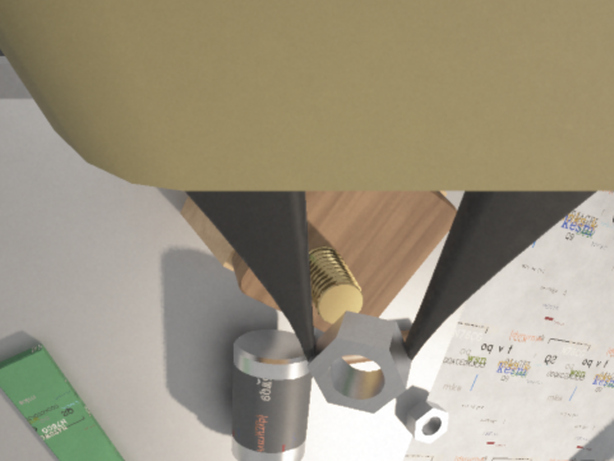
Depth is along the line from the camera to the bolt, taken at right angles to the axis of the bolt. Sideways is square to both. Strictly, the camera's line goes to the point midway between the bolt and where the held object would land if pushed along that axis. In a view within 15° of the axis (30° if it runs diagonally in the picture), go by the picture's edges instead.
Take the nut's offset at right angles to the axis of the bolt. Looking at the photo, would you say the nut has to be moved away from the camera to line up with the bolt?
No

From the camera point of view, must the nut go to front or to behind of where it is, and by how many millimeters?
To front, 5.5 mm

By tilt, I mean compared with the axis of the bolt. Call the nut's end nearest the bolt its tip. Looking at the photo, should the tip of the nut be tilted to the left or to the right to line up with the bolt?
To the left.

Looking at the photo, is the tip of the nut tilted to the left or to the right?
To the right.
